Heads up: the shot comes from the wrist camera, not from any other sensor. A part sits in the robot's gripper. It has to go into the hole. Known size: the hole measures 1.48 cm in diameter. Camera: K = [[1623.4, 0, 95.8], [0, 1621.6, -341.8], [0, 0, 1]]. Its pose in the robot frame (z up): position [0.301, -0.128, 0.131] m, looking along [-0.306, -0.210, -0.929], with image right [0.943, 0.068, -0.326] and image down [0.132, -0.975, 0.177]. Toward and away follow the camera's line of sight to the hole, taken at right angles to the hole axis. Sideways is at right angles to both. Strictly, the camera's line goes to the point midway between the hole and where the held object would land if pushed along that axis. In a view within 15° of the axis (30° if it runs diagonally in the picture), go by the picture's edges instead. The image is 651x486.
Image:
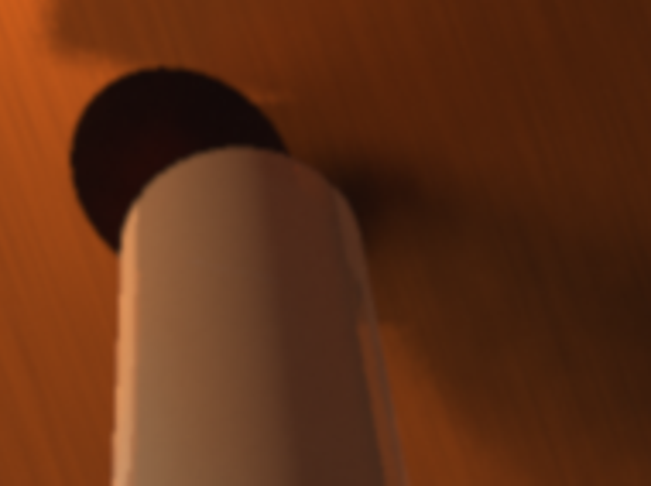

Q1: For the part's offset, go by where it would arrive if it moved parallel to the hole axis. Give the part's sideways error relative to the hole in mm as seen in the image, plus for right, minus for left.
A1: +5 mm
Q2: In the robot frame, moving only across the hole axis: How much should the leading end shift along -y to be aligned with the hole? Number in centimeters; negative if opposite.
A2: -0.1
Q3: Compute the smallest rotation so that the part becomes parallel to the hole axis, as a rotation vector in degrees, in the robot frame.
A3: [-3, -17, 0]
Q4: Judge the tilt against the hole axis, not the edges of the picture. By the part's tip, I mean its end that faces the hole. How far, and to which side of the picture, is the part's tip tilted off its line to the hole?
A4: 17° to the left
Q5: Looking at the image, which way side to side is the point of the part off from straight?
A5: Left
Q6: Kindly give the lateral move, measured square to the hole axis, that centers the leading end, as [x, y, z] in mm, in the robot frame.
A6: [-4.7, 1.5, 0.0]
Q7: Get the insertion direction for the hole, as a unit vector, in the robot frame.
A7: [0.00, 0.00, -1.00]
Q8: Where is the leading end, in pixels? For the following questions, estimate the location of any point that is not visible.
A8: [240, 244]
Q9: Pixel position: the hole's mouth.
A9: [181, 178]
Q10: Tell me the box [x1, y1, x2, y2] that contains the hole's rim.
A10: [68, 66, 298, 289]
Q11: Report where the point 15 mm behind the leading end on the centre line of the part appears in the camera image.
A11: [254, 422]
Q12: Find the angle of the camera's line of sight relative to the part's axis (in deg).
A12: 35°
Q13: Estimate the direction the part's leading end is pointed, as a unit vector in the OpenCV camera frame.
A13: [0.04, -0.25, 0.97]
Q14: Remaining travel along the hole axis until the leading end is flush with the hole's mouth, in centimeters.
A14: 0.3 cm
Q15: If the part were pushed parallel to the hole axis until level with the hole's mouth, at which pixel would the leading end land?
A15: [253, 218]
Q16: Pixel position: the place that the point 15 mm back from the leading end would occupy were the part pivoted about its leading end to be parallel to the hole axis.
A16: [169, 395]
